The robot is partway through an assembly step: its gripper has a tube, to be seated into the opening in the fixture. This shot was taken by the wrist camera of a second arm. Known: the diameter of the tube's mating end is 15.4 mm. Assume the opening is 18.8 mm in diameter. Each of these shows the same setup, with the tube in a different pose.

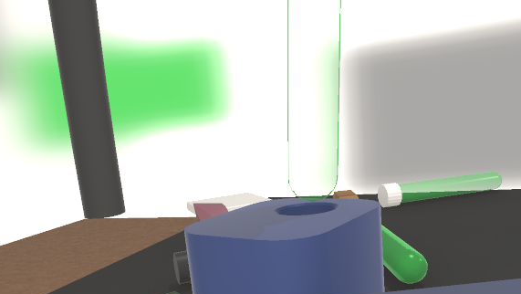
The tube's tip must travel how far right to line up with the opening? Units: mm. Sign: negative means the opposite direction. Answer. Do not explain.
-2.1
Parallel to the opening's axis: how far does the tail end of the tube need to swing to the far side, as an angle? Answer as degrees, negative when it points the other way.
-3
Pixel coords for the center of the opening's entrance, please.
[306, 208]
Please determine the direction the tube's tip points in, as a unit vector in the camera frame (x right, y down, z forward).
[0.02, 0.98, 0.18]

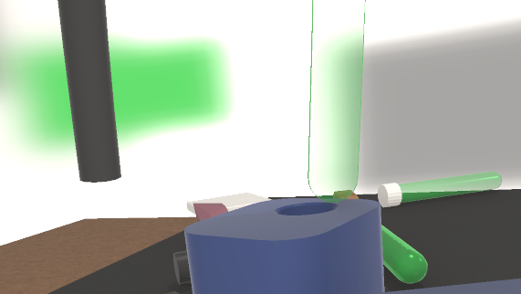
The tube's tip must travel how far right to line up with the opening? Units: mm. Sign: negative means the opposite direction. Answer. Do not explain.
-8.1
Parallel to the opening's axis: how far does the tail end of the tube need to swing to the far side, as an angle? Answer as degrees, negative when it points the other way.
-4
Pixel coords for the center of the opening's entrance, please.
[306, 208]
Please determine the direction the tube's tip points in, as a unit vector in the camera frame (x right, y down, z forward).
[0.00, 0.99, 0.16]

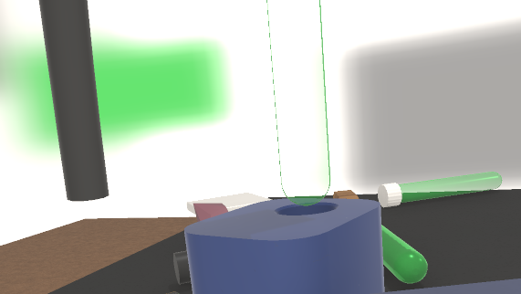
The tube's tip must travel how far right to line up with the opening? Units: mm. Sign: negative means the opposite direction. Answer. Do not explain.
-0.4
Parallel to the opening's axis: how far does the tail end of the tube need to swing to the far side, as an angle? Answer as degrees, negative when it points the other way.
0
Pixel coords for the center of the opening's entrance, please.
[306, 208]
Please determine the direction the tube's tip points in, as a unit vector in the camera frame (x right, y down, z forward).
[0.10, 0.97, 0.22]

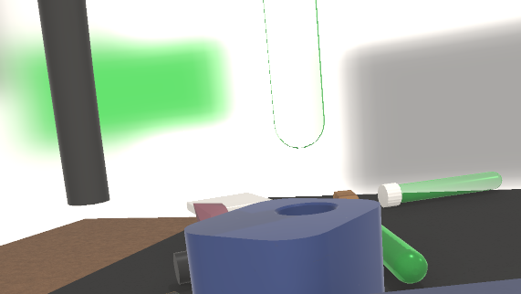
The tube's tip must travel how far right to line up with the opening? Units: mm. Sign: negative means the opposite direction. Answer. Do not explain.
0.0
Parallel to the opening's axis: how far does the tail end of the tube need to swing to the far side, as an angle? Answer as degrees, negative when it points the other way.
0
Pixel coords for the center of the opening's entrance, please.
[306, 208]
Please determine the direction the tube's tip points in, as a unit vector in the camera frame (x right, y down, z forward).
[0.11, 0.97, 0.22]

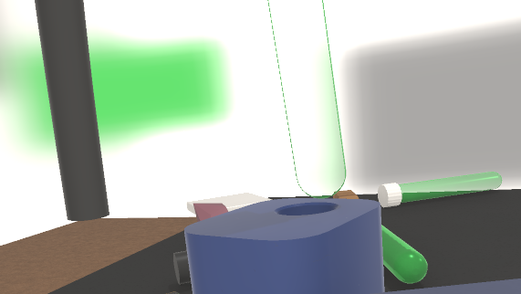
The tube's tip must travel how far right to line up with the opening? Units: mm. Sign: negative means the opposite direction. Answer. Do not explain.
-5.9
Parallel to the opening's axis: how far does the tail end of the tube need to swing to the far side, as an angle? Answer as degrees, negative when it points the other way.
3
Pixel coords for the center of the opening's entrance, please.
[306, 208]
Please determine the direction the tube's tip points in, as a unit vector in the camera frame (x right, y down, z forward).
[0.19, 0.95, 0.25]

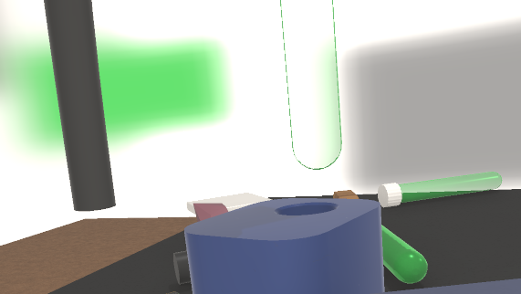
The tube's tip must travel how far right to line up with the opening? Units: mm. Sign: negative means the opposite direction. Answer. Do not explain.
-4.8
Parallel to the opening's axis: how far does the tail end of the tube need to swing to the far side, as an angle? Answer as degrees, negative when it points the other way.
0
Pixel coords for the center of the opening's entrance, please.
[306, 208]
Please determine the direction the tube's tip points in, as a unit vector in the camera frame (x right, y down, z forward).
[0.11, 0.97, 0.22]

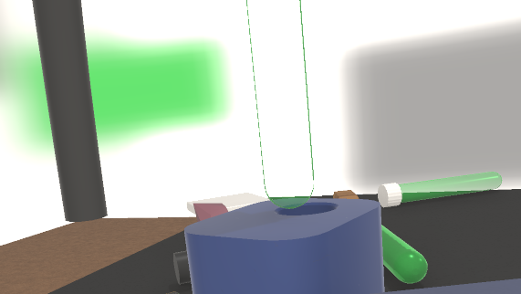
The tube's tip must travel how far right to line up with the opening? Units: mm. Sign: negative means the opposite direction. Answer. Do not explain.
4.6
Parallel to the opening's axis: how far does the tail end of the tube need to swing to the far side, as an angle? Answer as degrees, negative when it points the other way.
0
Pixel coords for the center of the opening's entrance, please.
[306, 208]
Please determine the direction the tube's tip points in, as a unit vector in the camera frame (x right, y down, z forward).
[0.11, 0.97, 0.22]
